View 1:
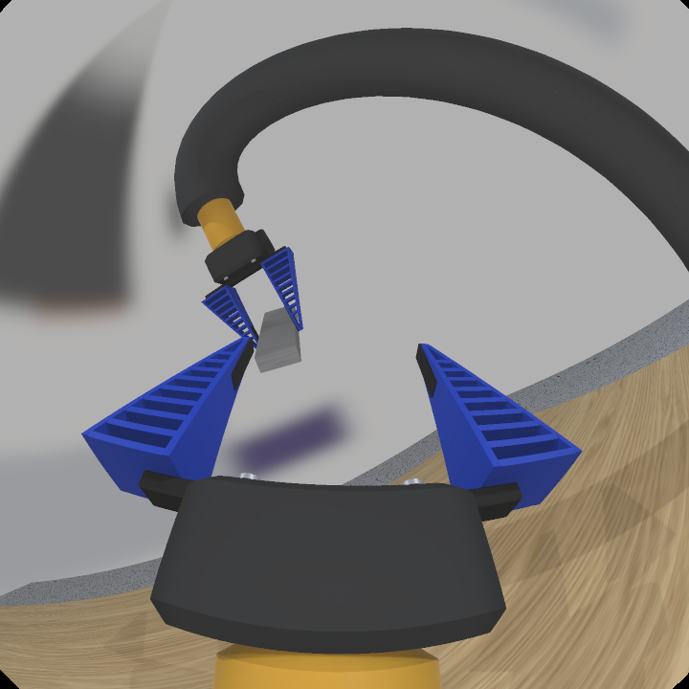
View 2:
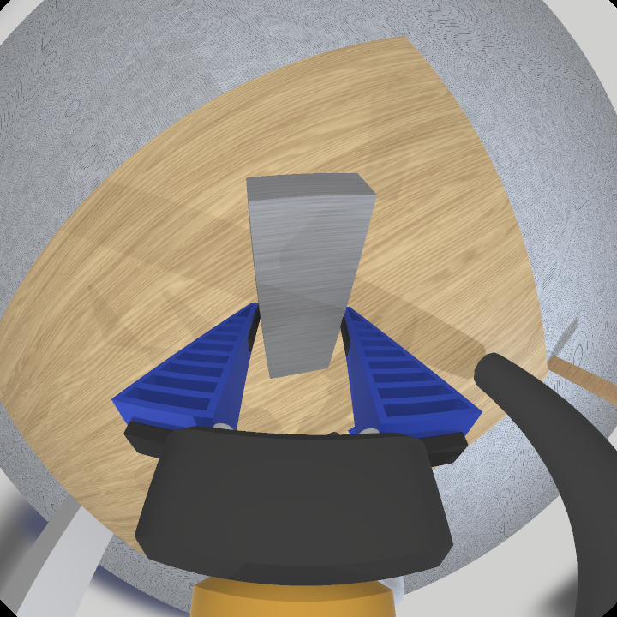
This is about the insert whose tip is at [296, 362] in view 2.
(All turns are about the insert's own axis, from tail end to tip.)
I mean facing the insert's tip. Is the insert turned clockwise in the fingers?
Yes
